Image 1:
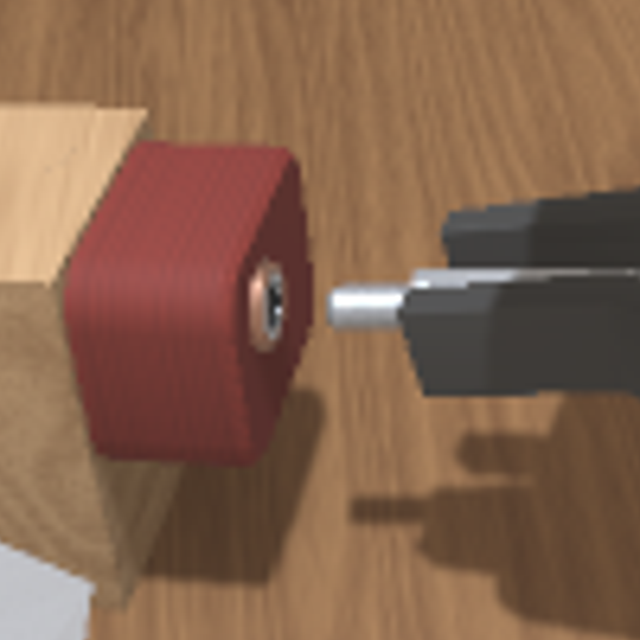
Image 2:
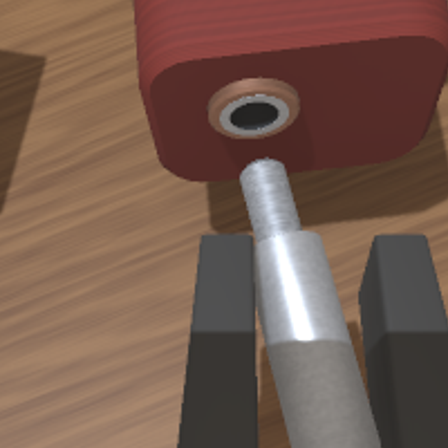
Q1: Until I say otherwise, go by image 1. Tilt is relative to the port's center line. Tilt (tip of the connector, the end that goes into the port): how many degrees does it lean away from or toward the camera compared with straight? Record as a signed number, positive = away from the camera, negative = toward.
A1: -6.7°
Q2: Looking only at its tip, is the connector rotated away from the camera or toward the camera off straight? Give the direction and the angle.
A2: Toward the camera, 6.7°
